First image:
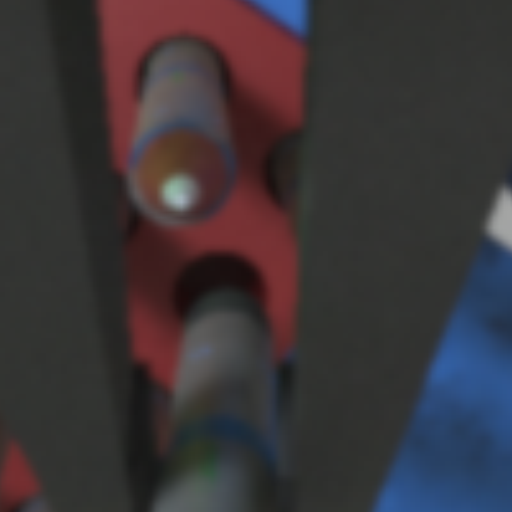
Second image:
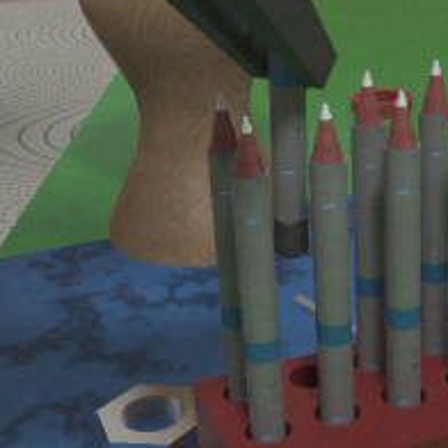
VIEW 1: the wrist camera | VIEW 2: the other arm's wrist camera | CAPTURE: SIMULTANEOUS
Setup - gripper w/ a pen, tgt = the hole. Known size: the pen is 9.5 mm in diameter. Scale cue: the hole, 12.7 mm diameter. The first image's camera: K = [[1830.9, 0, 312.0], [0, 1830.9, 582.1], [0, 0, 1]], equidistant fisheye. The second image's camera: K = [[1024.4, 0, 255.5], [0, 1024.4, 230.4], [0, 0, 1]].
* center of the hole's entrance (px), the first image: [220, 296]
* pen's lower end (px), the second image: [290, 252]
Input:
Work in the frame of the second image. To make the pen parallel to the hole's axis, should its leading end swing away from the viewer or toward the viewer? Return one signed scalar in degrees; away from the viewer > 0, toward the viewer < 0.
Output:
-1
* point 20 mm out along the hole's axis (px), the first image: [223, 333]
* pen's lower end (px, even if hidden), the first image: [229, 330]
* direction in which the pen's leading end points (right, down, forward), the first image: [-0.02, -0.37, 0.93]
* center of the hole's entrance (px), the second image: [310, 376]
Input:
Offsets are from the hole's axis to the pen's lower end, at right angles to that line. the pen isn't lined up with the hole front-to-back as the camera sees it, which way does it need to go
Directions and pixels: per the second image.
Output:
back, away from the camera
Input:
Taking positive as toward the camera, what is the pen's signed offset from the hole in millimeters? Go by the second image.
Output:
+4.8 mm
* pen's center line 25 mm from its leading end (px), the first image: [224, 393]
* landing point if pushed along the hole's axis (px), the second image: [298, 385]
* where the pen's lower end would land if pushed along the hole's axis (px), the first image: [221, 252]
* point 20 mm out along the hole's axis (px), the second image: [307, 316]
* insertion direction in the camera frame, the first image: [-0.07, -0.37, 0.93]
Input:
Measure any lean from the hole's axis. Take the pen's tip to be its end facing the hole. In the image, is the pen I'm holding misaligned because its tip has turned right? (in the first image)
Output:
Yes
